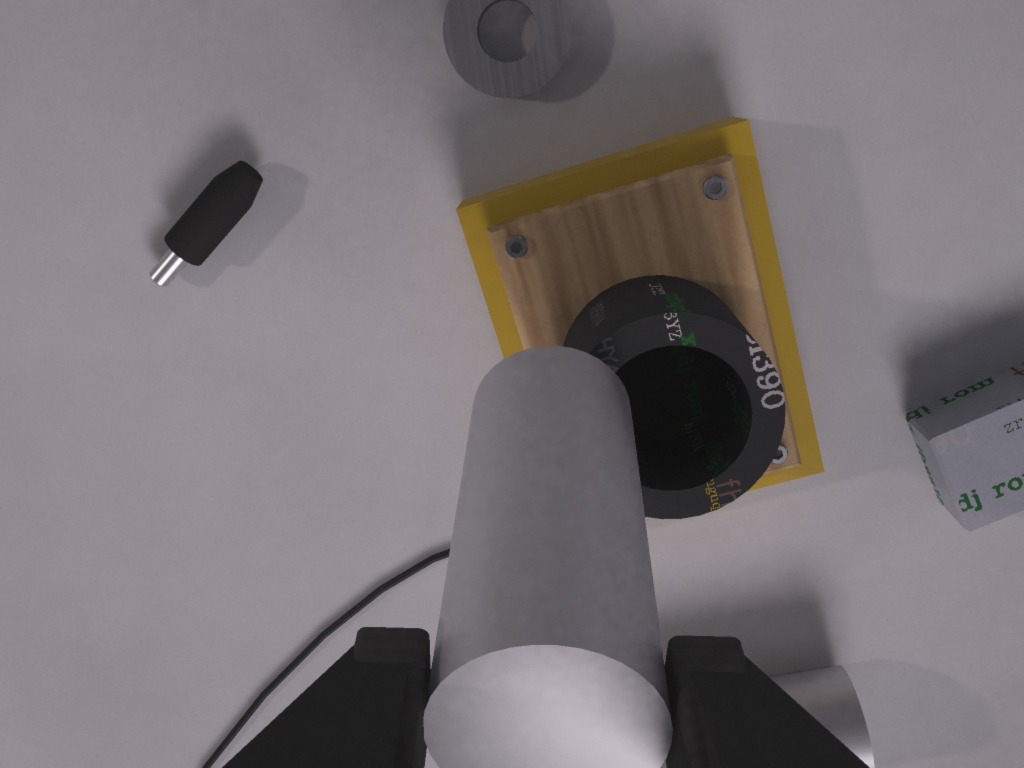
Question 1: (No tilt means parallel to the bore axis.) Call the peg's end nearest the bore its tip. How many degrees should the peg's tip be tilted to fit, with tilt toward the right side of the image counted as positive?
-3°
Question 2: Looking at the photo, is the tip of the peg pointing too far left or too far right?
It's pointing too far right.
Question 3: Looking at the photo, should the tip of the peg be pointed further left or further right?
It should be pointed further left.
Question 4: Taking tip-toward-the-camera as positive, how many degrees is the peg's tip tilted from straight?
11 degrees
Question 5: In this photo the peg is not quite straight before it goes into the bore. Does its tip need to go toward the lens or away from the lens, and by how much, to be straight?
Away from the lens, 11°
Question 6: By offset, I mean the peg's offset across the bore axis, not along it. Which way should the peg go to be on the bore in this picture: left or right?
right
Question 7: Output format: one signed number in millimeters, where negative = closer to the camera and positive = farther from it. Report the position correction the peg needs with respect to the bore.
9.1
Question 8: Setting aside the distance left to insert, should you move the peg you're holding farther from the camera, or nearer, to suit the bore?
Farther
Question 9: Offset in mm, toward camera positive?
9.1 mm
